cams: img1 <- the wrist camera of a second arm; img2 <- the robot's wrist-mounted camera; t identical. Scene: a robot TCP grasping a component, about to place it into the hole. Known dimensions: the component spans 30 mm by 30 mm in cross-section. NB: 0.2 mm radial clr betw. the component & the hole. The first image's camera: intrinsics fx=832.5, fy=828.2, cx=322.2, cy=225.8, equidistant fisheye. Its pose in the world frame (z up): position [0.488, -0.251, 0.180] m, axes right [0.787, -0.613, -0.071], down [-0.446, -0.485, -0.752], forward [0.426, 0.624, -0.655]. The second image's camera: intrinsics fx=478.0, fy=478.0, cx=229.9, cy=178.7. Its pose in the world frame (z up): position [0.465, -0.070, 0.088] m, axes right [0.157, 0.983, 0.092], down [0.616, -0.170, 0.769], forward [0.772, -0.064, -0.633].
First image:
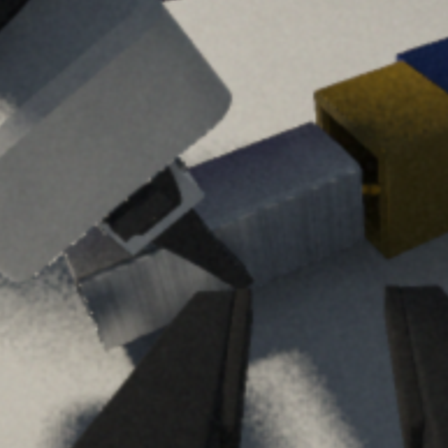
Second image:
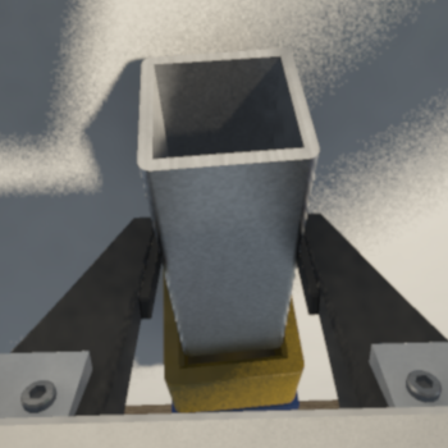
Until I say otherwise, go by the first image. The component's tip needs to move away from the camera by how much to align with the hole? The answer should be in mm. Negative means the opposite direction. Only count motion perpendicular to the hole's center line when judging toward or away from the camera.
0
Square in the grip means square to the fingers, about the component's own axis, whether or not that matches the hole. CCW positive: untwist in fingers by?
-4°
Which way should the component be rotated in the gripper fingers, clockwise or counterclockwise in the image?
Clockwise
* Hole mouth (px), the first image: (350, 174)
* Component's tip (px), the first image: (337, 180)
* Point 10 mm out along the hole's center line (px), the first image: (322, 186)
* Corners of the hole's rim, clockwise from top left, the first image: (323, 112), (375, 159), (378, 237), (329, 187)
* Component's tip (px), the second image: (229, 305)
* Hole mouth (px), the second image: (229, 311)
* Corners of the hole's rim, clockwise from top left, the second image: (181, 274), (268, 266), (282, 353), (184, 363)
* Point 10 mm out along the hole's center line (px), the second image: (228, 298)
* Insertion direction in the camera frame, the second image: [0.01, 0.63, 0.77]
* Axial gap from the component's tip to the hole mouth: 5 mm
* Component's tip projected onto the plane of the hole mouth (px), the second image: (229, 311)
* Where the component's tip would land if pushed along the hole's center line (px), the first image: (350, 174)
